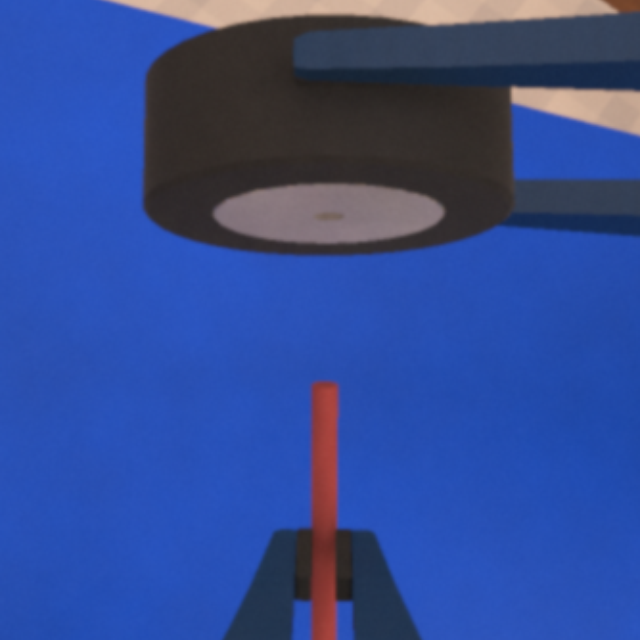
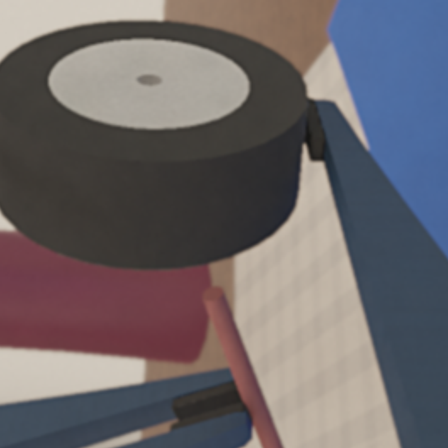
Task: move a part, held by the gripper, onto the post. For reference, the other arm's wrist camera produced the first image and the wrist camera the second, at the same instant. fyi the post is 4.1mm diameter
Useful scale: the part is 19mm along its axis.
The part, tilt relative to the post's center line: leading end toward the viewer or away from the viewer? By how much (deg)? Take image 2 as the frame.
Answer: 5° away

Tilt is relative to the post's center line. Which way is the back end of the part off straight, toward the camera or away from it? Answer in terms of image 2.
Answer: Toward the camera, by 5°.

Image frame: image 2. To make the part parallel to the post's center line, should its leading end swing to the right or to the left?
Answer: Right

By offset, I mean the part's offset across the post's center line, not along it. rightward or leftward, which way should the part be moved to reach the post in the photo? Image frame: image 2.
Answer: rightward
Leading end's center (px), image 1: [328, 216]
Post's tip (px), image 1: [324, 384]
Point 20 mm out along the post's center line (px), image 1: [325, 257]
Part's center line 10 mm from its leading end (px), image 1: [328, 151]
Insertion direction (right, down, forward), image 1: [-0.01, 0.98, 0.22]
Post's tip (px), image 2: [212, 293]
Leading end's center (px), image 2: [145, 178]
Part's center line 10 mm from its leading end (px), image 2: [147, 128]
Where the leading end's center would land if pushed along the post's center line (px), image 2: [193, 300]
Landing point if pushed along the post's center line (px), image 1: [327, 391]
